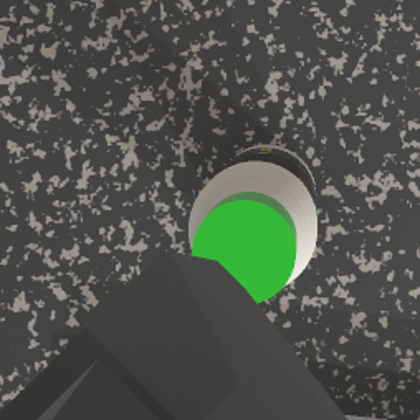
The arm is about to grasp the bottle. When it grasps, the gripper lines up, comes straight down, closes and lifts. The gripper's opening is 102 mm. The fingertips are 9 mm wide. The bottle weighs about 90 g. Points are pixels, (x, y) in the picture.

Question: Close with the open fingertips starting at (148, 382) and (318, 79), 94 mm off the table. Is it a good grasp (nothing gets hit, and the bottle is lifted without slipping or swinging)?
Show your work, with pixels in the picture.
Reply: Way in: clear.
The fingers overlap it by 24 mm from their tips.
Width at the pads: 30 mm
Once gripped, the pads press on it about 25° from head-on.
Weight: about 90 g
Center of mass: (258, 214), 5 mm horizontally from the middle of where it's gripped
The pads can hold that.
Answer: Yes.
